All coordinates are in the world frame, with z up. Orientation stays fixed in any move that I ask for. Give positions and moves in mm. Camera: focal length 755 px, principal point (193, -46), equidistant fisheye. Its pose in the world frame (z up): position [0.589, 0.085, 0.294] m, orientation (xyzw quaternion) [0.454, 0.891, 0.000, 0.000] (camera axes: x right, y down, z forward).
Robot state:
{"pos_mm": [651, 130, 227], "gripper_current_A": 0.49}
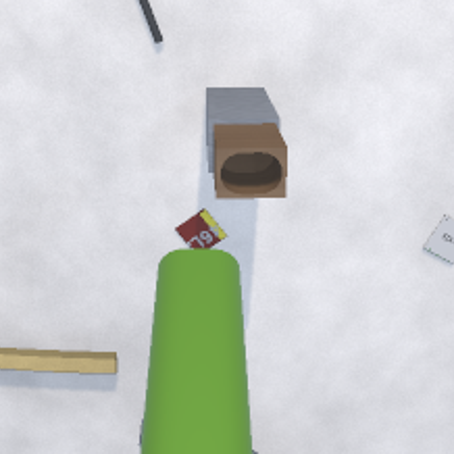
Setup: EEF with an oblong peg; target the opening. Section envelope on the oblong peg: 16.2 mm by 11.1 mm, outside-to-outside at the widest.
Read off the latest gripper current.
0.49 A
